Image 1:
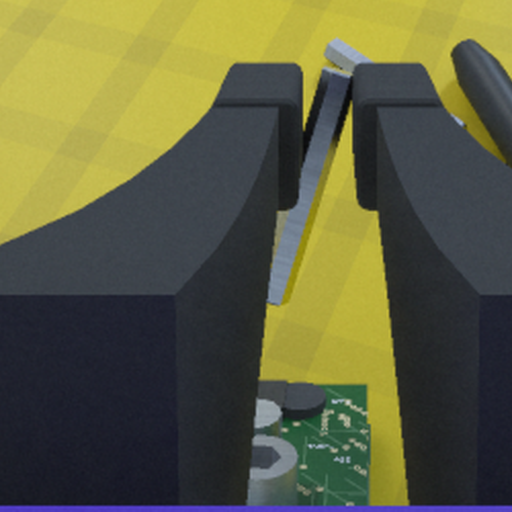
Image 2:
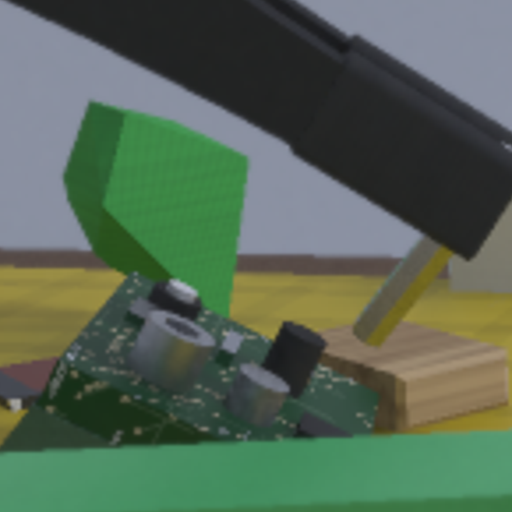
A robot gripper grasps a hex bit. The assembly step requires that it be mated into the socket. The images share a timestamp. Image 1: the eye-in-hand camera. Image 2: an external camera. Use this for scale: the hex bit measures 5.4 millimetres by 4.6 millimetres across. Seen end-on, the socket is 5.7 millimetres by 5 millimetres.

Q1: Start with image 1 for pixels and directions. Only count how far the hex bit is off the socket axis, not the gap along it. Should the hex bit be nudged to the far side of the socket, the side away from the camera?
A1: No
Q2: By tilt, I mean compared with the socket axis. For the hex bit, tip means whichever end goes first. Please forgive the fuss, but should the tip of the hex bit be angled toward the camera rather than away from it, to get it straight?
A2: No
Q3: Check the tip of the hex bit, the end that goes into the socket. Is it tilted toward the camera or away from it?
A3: Toward the camera
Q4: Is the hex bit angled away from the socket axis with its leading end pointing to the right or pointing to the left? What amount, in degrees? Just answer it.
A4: 18° left
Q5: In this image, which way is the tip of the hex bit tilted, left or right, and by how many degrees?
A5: Left, 18 degrees
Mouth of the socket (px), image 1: (259, 456)
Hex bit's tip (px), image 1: (270, 299)
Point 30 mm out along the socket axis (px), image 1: (255, 235)
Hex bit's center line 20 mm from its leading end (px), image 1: (311, 168)
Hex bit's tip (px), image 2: (366, 335)
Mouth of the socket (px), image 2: (182, 328)
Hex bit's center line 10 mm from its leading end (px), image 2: (405, 285)
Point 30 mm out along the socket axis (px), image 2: (279, 135)
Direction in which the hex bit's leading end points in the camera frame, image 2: [-0.58, 0.68, 0.45]
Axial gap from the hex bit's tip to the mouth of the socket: 10.6 mm
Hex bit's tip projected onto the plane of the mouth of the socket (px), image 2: (331, 401)
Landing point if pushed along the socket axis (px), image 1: (271, 366)
